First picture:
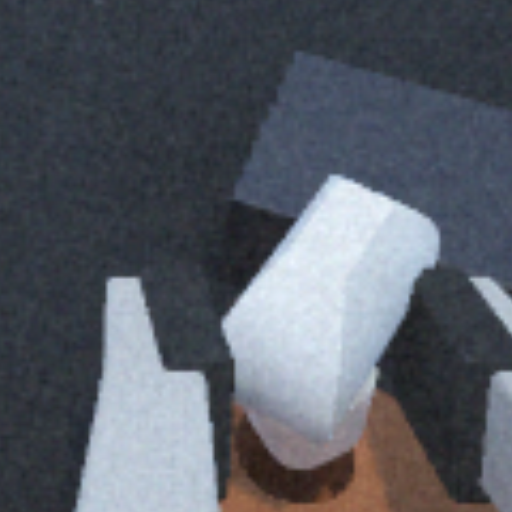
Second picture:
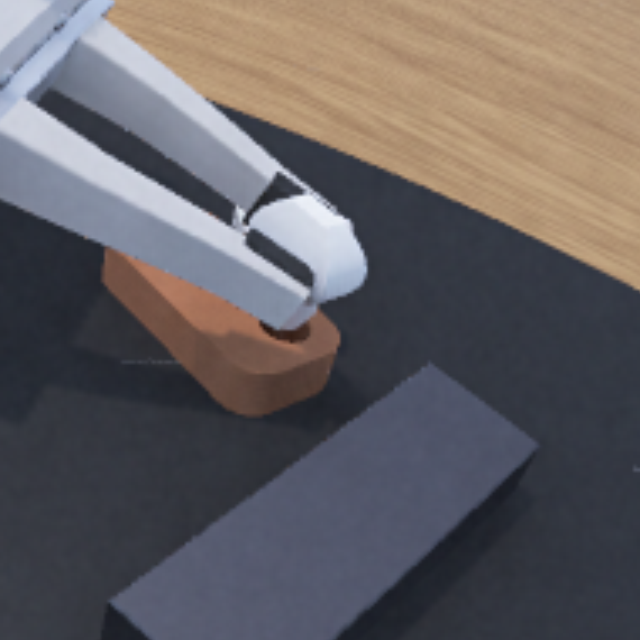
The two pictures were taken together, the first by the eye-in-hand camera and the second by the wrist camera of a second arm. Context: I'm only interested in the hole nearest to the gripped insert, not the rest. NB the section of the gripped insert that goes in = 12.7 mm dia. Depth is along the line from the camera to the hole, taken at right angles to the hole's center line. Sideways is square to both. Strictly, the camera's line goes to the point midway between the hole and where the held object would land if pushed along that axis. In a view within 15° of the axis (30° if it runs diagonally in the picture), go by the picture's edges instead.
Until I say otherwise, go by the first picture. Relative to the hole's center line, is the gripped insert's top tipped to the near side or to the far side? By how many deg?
0°
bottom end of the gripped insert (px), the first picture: (296, 443)
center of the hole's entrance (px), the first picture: (294, 449)
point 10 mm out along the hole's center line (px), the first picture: (307, 390)
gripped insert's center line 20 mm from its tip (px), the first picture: (322, 320)
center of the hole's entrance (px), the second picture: (285, 324)
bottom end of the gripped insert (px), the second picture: (285, 321)
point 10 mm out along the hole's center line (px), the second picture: (294, 293)
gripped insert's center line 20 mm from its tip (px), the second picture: (304, 256)
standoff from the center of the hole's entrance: 1.1 mm
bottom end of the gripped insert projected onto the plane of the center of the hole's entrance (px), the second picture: (285, 324)
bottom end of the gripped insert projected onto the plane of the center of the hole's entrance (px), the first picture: (295, 449)
